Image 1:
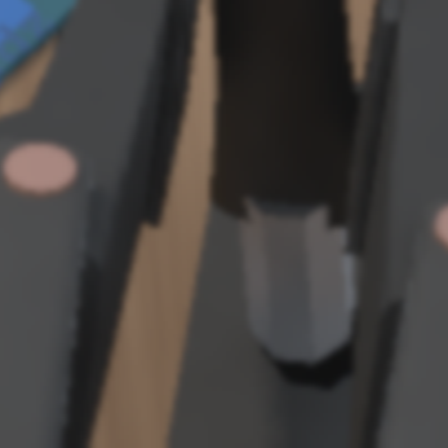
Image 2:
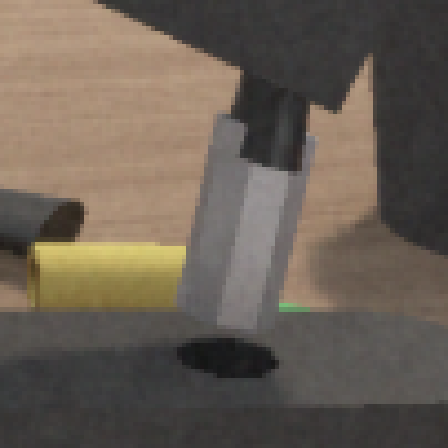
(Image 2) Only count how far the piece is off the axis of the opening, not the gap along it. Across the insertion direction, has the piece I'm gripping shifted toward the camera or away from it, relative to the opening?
It has shifted away from the camera.

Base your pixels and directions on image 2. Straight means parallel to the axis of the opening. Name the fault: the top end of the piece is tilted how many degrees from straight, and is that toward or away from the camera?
12 degrees away from the camera

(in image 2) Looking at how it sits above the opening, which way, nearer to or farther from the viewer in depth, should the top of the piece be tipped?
Toward the viewer

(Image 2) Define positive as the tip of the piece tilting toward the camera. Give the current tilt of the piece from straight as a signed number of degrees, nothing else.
12

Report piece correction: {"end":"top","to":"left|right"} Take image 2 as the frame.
{"end":"top","to":"left"}

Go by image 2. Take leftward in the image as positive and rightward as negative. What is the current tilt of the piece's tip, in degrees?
8°

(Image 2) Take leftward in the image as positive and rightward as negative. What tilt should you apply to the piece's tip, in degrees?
-8°

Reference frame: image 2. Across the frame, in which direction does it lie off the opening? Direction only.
left
